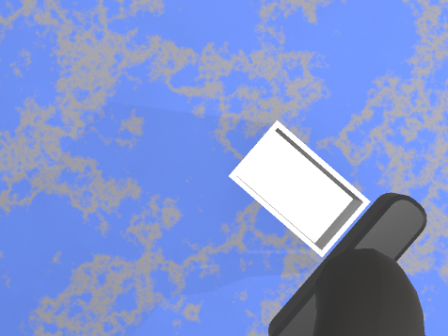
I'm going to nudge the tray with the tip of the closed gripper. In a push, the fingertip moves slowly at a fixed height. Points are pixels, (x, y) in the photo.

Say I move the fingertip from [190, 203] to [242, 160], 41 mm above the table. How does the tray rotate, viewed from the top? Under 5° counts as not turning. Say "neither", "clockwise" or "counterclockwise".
clockwise

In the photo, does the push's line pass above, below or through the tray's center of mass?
Above it

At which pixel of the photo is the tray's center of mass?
[296, 187]

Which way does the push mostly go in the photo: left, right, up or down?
right
